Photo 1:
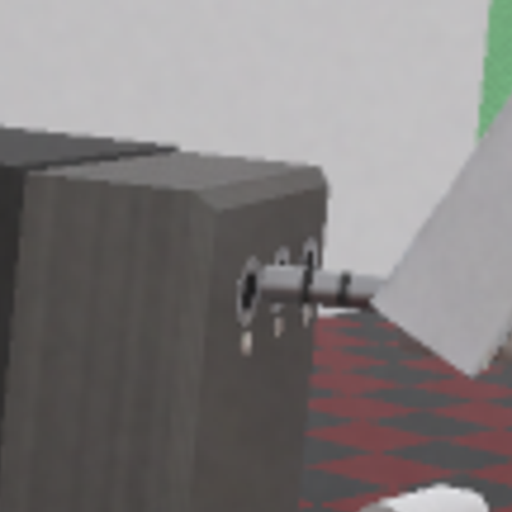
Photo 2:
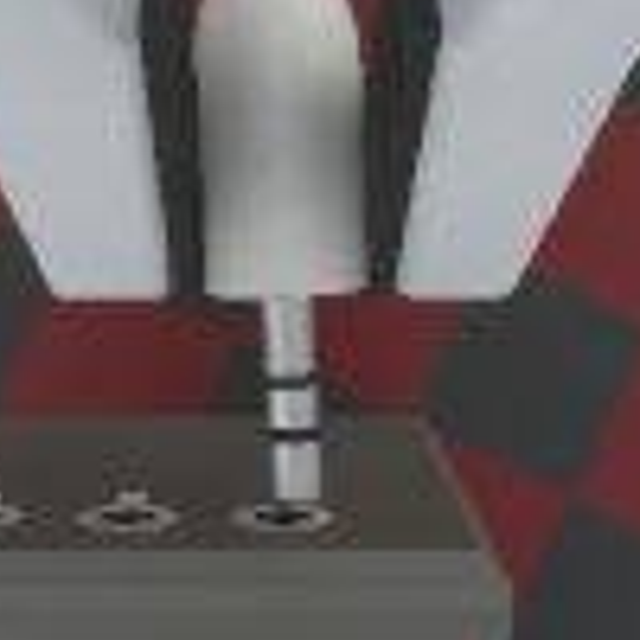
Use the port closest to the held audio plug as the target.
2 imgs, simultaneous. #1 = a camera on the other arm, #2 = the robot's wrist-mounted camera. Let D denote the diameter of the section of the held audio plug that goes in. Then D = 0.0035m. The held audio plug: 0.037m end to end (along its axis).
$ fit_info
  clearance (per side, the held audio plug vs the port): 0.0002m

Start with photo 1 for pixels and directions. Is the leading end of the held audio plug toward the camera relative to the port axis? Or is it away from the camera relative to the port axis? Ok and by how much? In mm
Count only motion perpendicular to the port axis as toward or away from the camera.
Toward, 1 mm

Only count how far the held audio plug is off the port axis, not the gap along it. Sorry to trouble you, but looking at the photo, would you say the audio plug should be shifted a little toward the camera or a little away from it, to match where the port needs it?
away

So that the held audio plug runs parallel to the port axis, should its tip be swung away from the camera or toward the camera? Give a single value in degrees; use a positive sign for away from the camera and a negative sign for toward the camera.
2

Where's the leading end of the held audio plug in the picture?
[260, 282]

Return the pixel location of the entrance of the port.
[248, 291]

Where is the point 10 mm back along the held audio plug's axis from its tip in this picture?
[366, 292]

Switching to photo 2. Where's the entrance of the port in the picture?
[283, 517]

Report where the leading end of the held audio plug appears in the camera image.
[296, 501]

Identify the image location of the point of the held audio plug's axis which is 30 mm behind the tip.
[275, 36]

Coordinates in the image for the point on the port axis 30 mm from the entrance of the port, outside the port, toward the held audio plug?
[281, 57]

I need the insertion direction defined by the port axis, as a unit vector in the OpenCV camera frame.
[0.01, 0.98, 0.20]

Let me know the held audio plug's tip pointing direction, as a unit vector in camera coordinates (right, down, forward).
[0.05, 0.98, 0.21]

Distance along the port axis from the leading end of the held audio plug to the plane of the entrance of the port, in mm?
1 mm

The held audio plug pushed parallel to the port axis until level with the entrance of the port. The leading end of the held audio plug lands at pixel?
[296, 521]

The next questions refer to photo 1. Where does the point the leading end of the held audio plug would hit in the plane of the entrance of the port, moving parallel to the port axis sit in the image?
[247, 280]
